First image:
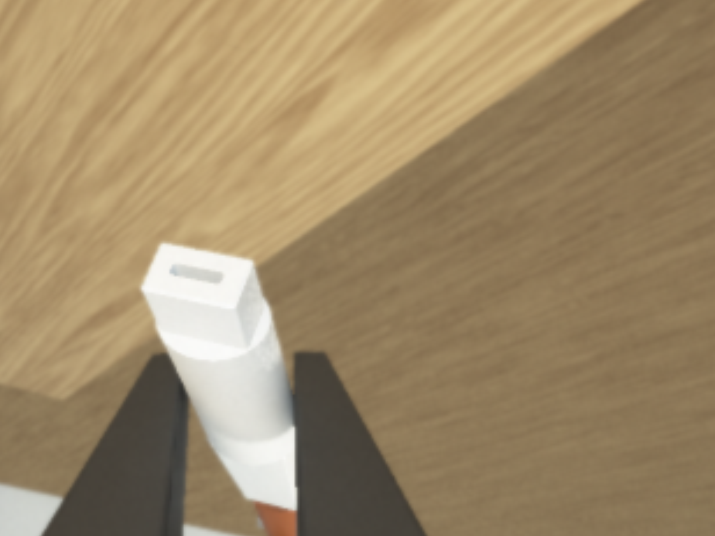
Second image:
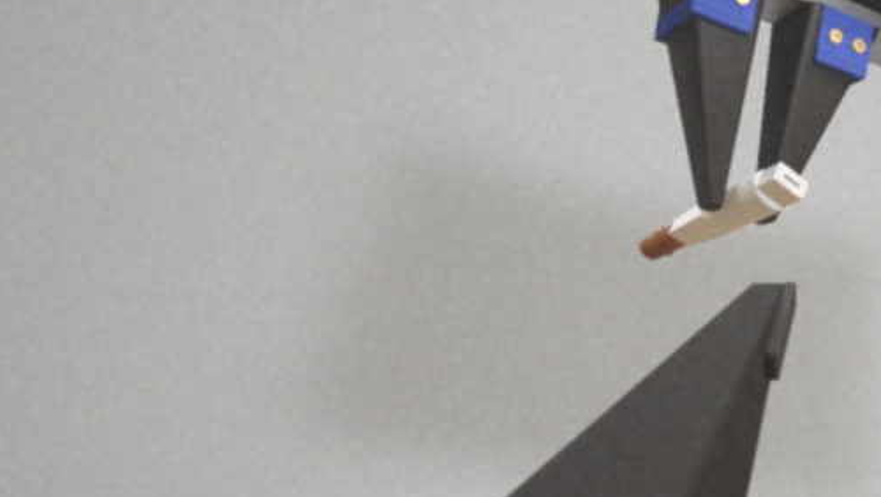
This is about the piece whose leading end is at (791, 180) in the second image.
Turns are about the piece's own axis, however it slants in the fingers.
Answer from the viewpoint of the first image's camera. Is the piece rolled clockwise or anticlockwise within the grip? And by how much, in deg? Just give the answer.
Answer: clockwise, 19°
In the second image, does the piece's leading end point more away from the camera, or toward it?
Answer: toward
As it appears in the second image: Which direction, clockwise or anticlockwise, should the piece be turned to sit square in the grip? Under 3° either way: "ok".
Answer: anticlockwise
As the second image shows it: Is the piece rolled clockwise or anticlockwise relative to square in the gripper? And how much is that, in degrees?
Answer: clockwise, 19°
